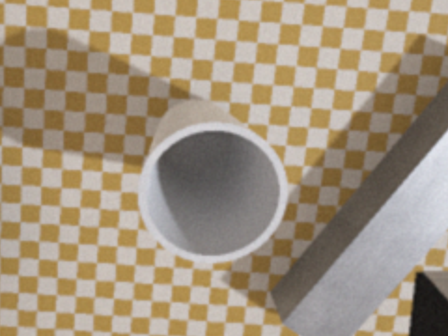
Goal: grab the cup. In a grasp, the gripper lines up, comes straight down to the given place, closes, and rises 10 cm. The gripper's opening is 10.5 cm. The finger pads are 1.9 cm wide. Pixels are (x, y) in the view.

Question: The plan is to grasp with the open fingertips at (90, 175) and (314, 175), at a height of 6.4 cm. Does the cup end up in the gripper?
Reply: Yes.
